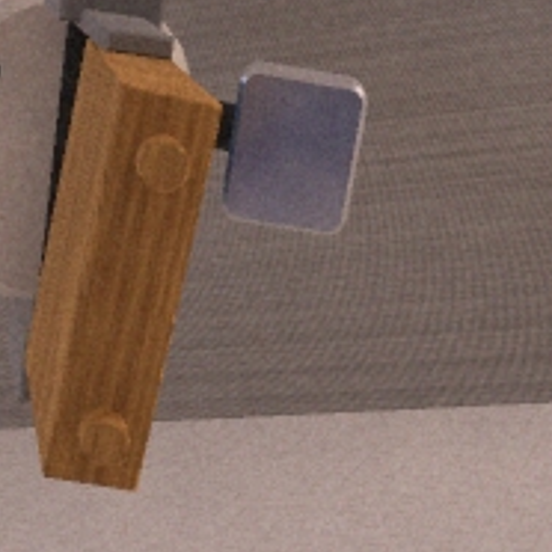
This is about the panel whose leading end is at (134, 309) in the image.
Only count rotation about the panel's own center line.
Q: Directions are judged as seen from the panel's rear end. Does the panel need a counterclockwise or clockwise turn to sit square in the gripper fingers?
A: clockwise
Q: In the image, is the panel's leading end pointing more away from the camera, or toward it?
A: toward
